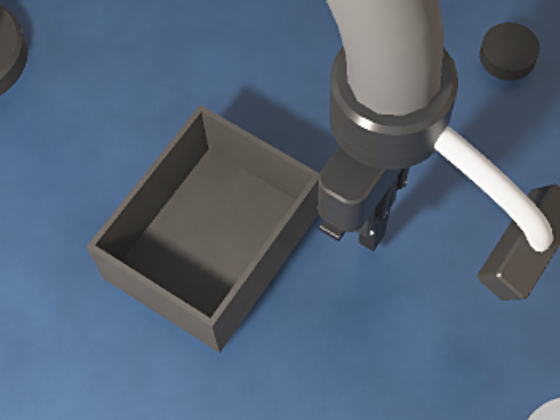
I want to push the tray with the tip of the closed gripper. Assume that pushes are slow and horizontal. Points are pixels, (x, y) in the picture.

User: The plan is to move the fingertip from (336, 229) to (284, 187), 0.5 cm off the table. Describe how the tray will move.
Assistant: It slides, and turns counterclockwise by about 20° (seen from above).
